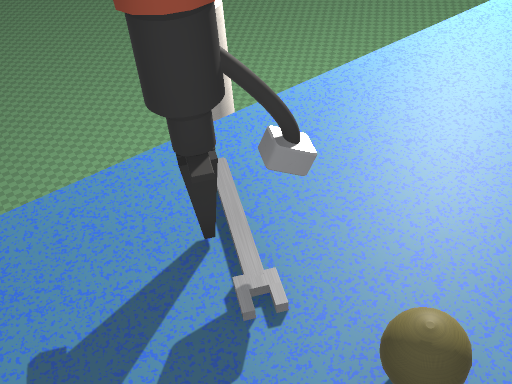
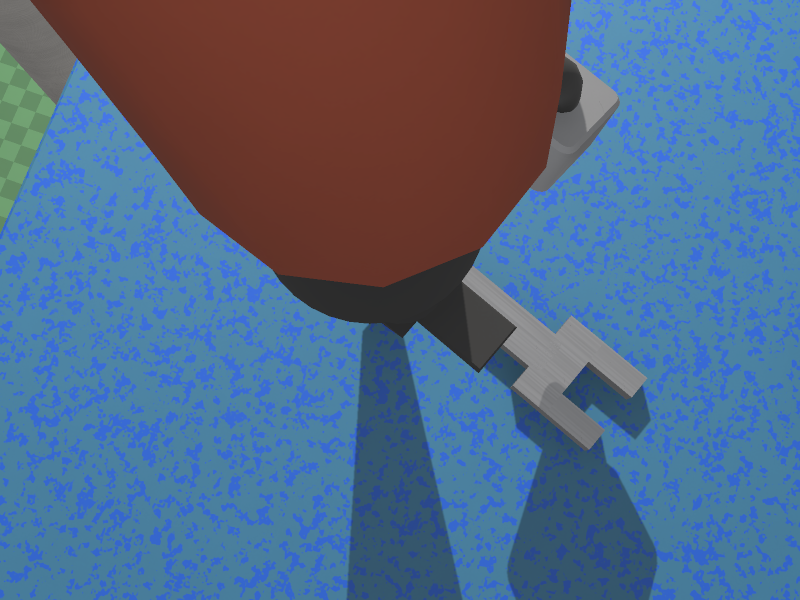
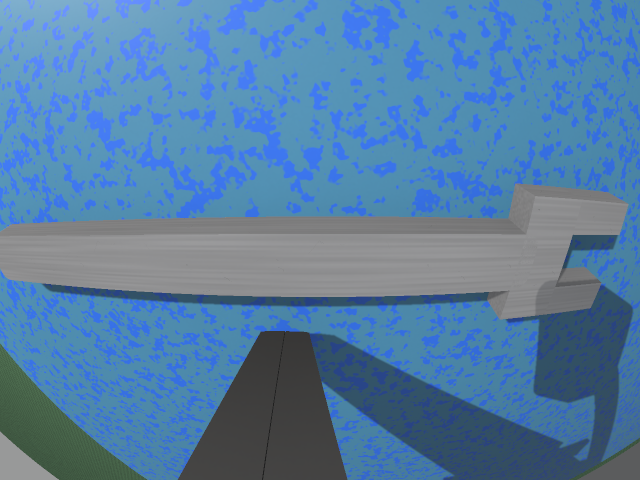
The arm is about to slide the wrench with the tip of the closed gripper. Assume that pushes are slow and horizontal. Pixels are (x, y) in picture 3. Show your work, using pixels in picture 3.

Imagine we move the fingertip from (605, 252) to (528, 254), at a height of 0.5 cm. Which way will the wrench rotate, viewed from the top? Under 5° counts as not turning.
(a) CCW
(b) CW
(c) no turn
Center of mass: (313, 256)
The line of the push goes through the center of mass.
That leaves almost no lever to turn it.
Answer: c
